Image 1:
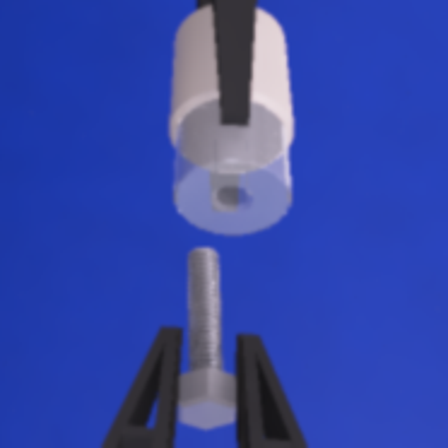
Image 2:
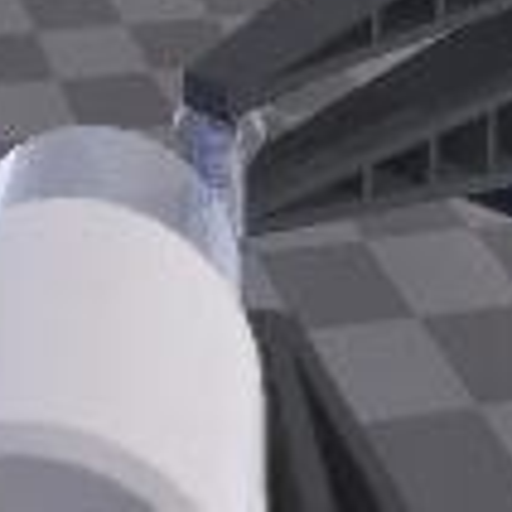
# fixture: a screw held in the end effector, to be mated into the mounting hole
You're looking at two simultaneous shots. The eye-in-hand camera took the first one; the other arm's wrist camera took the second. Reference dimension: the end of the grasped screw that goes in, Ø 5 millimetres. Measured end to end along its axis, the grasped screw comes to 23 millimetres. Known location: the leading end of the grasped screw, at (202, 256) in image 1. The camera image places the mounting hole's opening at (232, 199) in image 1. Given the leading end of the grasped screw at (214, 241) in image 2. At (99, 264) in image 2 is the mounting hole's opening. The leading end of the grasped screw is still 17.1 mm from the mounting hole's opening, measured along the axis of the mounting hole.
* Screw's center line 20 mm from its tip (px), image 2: (218, 132)
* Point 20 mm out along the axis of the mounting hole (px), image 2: (118, 149)
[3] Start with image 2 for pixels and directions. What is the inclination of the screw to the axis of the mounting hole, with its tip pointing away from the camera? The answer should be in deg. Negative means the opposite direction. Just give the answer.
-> +2
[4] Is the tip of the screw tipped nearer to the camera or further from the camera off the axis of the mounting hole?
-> Further
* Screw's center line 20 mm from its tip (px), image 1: (206, 391)
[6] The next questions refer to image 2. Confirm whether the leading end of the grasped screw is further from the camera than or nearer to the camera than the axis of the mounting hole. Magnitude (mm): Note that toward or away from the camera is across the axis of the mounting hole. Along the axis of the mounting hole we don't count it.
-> Further, 5.2 mm
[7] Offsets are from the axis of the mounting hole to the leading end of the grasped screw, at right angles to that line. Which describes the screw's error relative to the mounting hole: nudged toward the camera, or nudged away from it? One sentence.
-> It's nudged away from the camera.
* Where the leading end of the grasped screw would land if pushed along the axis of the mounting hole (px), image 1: (204, 166)
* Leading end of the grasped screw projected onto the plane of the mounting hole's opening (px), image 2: (211, 354)
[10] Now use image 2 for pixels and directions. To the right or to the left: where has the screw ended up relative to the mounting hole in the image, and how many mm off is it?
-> To the right, 9.2 mm
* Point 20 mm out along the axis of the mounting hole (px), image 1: (233, 307)
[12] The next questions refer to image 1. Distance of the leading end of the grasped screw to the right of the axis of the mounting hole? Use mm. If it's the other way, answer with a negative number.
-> -5.0
